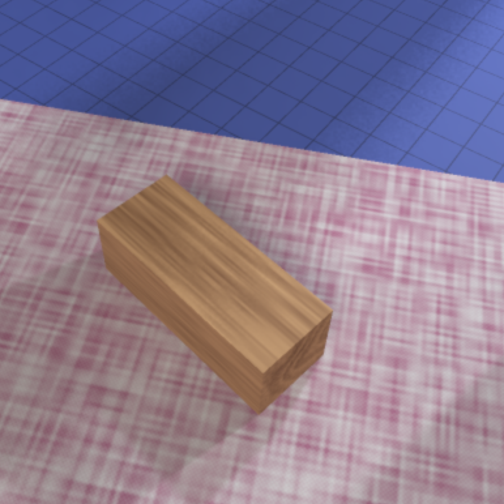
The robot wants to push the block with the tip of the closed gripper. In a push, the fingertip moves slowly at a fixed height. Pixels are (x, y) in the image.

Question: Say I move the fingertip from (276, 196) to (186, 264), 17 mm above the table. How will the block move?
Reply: It slides, and turns counterclockwise by about 30° (seen from above).
